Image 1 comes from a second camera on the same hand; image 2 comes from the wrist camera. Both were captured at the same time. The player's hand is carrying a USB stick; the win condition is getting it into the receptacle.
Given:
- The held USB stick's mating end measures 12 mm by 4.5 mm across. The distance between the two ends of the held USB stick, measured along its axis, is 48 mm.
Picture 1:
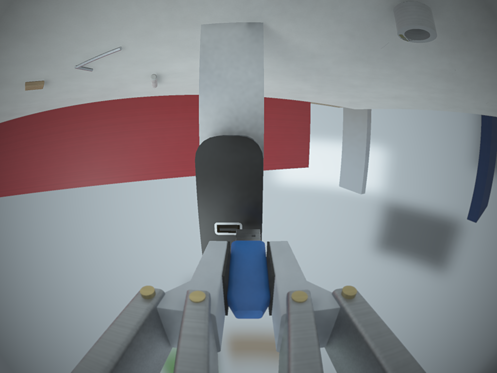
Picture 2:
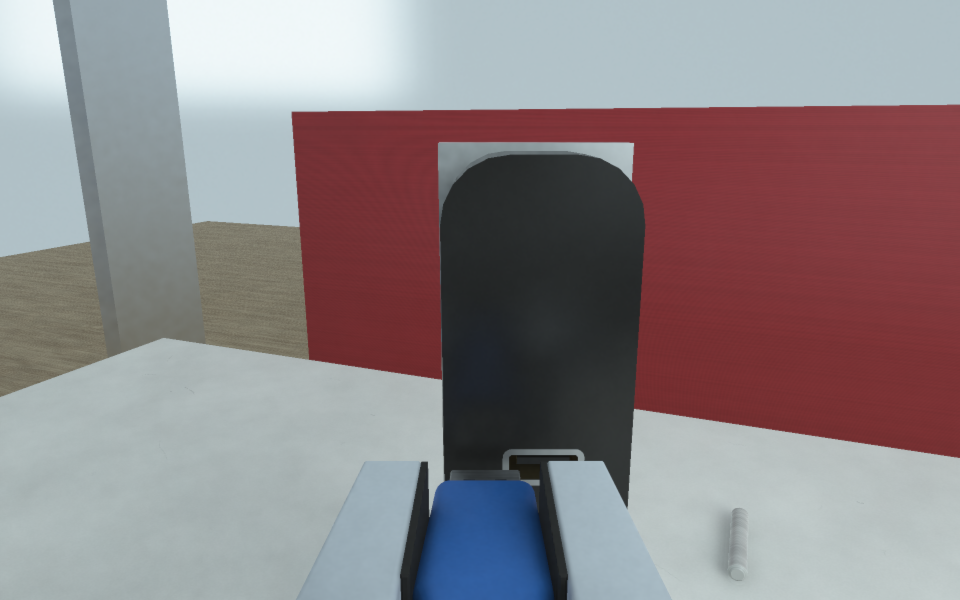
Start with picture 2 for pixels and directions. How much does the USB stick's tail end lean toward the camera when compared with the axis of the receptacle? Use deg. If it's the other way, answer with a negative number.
11
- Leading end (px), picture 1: x=248, y=232
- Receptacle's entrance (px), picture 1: x=228, y=228
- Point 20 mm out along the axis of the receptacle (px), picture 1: x=224, y=247
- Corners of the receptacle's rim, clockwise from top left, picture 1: x=216, y=224, x=239, y=224, x=240, y=233, x=217, y=232
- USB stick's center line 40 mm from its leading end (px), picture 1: x=248, y=296
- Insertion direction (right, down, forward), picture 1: [0.00, -0.26, 0.97]
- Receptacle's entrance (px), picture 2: x=543, y=467
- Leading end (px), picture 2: x=485, y=482
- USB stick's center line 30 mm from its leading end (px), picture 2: x=484, y=565
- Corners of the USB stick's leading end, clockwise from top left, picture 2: x=450, y=469, x=519, y=469, x=519, y=494, x=450, y=494
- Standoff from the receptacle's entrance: 4.7 mm
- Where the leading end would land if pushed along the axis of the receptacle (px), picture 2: x=485, y=468
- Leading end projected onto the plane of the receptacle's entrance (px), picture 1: x=248, y=228
